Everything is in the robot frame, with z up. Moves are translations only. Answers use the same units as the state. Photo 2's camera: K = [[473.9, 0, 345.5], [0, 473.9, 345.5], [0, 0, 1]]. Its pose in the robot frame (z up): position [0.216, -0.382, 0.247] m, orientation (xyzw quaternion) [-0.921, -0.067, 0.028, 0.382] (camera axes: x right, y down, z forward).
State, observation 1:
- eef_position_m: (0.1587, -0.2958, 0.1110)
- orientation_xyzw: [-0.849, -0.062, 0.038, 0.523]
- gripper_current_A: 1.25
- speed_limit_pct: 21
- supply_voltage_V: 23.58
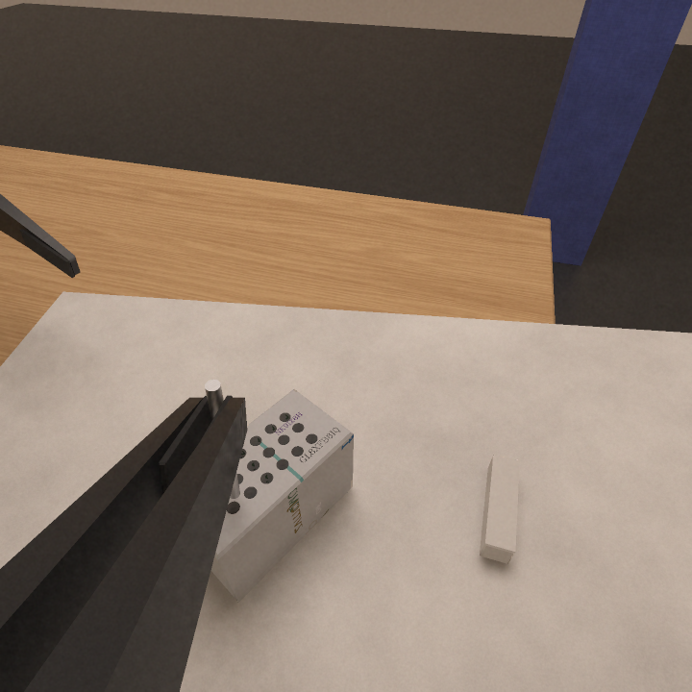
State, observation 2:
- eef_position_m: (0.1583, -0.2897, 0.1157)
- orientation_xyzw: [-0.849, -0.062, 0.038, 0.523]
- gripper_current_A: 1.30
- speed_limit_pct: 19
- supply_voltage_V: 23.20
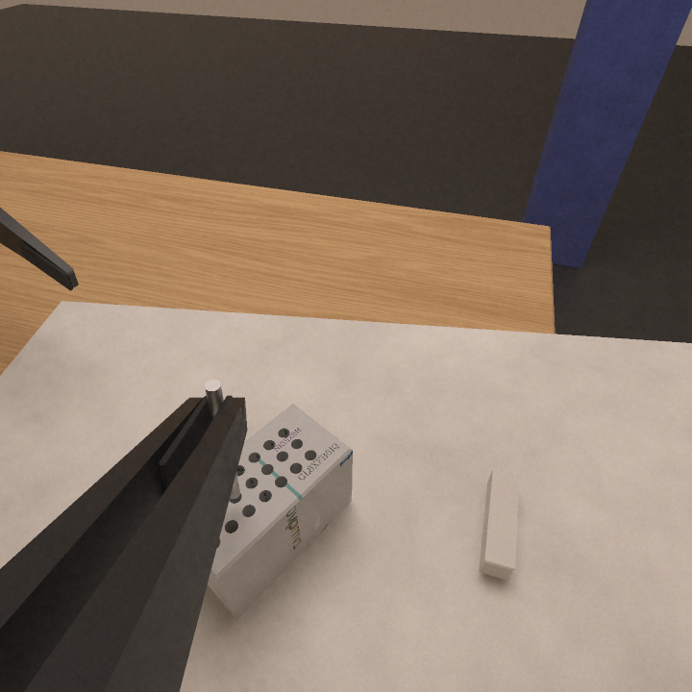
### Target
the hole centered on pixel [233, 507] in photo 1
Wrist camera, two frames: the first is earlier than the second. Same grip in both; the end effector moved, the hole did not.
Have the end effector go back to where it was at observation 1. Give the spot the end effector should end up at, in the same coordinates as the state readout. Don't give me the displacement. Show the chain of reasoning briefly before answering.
Now at (0.1583, -0.2897, 0.1157)
Move by (0.0004, -0.0061, -0.0047)
x: 0.1583 + 0.0004 = 0.1587
y: -0.2897 - 0.0061 = -0.2958
z: 0.1157 - 0.0047 = 0.1110
Answer: (0.1587, -0.2958, 0.1110)
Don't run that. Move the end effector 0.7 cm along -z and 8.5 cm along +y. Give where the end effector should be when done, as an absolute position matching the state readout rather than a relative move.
(0.1583, -0.2047, 0.1087)
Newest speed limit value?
19%
